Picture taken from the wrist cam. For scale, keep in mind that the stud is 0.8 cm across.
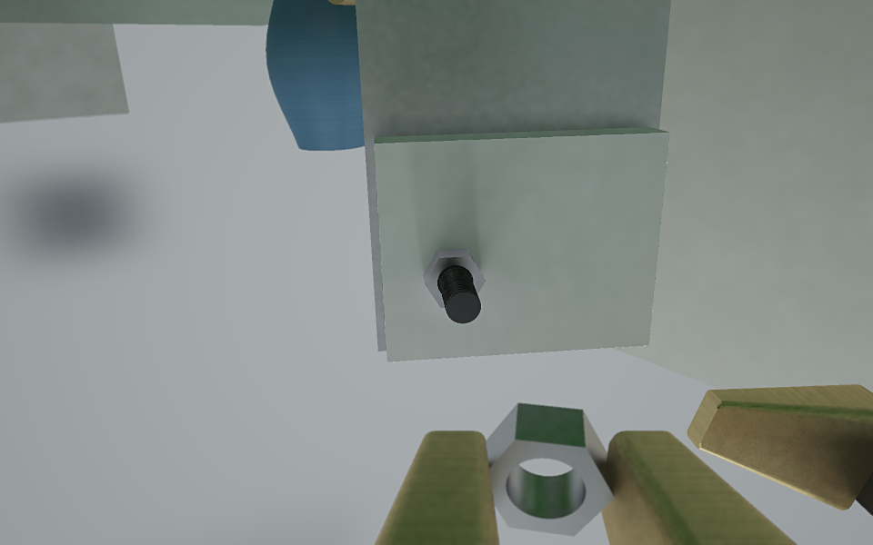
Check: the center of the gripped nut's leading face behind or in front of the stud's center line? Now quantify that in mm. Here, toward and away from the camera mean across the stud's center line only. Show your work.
Leading end at [546, 447], stud at [463, 307]
Gap along the axis ≈ 59.1 mm
Pushed straight on, it lands at [475, 279]
Its miss has a component of 22.9 px toward the viewer
Scale that way ≈ 4.31 px/mm
Offset = 22.9 / 4.31 = 5.3 mm
Answer: 5.3 mm in front

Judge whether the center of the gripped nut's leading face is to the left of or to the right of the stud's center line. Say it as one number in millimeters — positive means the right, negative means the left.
+4.4

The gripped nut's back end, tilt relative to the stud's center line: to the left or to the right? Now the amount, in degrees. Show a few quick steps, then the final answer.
Leading end at [546, 447]
10 mm back along its center line: [545, 511]
If it were straight, that would be at [570, 505]
The difference has a component of 25.7 px to the left
At about 9.54 px/mm, that's 25.7 / 9.54 = 2.7 mm
Its back end leans asin(2.7 / 10) = 16° that way, so its leading end points to the right
Answer: 16° left

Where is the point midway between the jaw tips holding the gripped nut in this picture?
[544, 471]

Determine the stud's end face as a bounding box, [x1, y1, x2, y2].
[446, 291, 481, 324]

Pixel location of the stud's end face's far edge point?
[469, 323]

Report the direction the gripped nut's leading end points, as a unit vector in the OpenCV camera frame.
[0.17, -0.41, 0.90]

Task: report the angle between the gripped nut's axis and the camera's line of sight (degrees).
40
